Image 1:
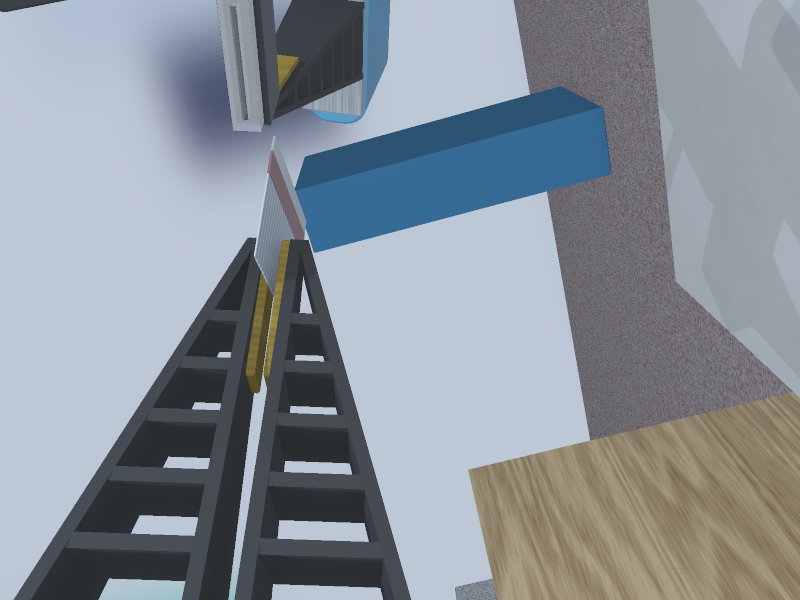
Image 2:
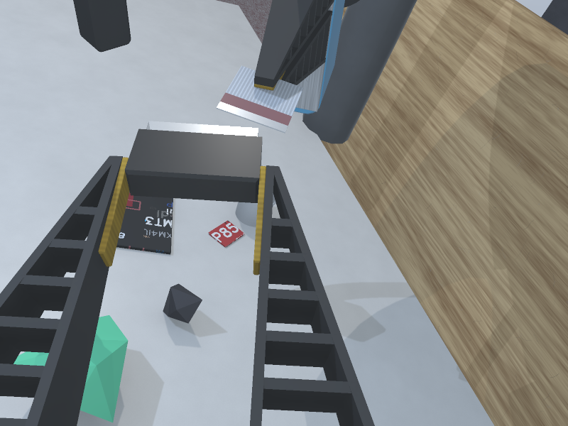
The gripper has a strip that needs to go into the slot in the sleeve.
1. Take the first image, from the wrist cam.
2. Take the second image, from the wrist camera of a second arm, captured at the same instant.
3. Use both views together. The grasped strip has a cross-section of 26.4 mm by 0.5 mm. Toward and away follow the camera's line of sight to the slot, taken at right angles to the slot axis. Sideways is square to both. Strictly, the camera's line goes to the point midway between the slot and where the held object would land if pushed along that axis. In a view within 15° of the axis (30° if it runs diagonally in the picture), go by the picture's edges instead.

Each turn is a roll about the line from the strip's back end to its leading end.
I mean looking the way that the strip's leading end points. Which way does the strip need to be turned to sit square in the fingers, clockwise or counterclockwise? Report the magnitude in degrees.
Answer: clockwise, 10°

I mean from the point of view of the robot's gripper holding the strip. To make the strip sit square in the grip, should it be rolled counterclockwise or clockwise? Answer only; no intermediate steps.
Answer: clockwise

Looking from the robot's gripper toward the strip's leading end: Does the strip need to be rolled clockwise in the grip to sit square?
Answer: yes

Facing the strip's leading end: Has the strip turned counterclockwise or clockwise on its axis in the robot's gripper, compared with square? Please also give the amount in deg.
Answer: clockwise, 10°
